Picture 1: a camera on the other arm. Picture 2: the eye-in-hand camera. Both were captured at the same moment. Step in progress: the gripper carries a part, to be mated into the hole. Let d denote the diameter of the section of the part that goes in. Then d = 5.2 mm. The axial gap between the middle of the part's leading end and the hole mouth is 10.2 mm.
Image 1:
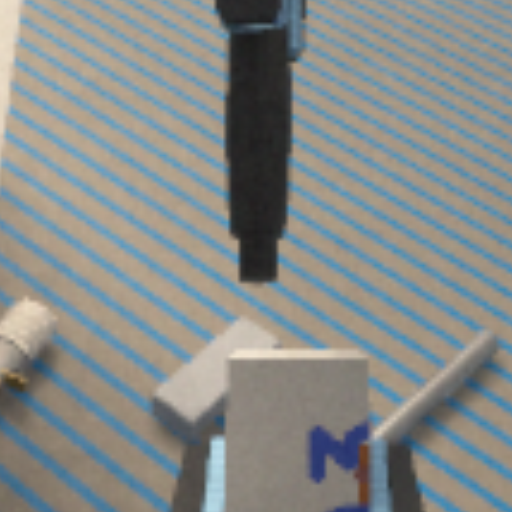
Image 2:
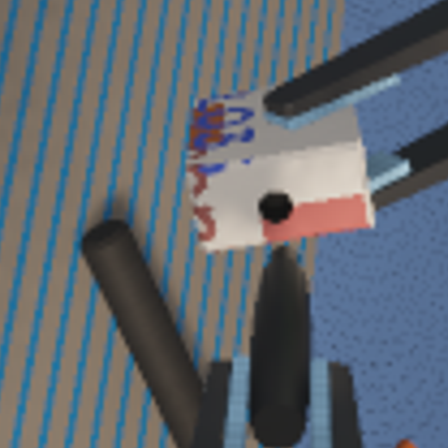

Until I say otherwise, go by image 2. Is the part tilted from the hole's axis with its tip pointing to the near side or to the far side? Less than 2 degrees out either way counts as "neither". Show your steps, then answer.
Tip at (284,257)
30 mm back along its center line: (280,365)
If it were straight, that would be at (290,361)
The difference has a component of 3.5 px to the far side
At about 5.99 px/mm, that's 3.5 / 5.99 = 0.6 mm
Its rear end leans asin(0.6 / 30) = 1° that way, so its tip points to the near side
=> neither
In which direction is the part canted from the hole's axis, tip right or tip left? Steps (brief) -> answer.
Tip at (284,257)
30 mm back along its center line: (280,365)
If it were straight, that would be at (290,361)
The difference has a component of 10.1 px left
At about 6.9 px/mm, that's 10.1 / 6.9 = 1.5 mm
Its rear end leans asin(1.5 / 30) = 3° that way, so its tip points right
=> right
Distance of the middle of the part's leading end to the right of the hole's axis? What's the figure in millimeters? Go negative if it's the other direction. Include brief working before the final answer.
Tip at (284,257), hole at (275,207)
Gap along the axis ≈ 10.2 mm
Pushed straight in, it lands at (282,229)
Its miss has a component of 5.5 px right
Scale that way ≈ 5.62 px/mm
Offset = 5.5 / 5.62 = 1.0 mm
=> 1.0
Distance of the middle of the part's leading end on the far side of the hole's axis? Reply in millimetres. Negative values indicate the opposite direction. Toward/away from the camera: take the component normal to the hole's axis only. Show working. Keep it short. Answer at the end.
Image 2: tip at (284,257), hole at (275,207)
Image 1: tip at (257,280), hole at (290,359)
Let g be the gap along the axis, d the offset away from image 2's camera, and s the offset to the right in image 2
s ≈ 1.0 mm
In image 2 it looks 8.6 mm out along the axis: 0.45 g + 0.89 d = 8.6
In image 1 it looks 10.2 mm out along the axis: 1.0 g - 0.01 d + 0.07 s = 10.2
Solving: g = 10.2 mm, d = 4.5 mm
=> 4.5
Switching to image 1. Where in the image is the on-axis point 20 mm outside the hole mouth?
(291,209)
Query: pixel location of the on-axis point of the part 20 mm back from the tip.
(258,137)
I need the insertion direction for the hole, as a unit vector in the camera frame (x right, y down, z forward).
[0.00, 0.95, -0.32]
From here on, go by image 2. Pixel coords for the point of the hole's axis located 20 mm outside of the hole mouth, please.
(278,264)
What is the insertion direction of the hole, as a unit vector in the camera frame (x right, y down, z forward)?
[-0.04, -0.28, 0.96]
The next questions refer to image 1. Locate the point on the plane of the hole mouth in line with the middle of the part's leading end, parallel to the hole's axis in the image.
(256,359)
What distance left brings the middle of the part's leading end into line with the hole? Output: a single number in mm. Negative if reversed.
-4.5
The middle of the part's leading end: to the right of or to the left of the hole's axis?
left
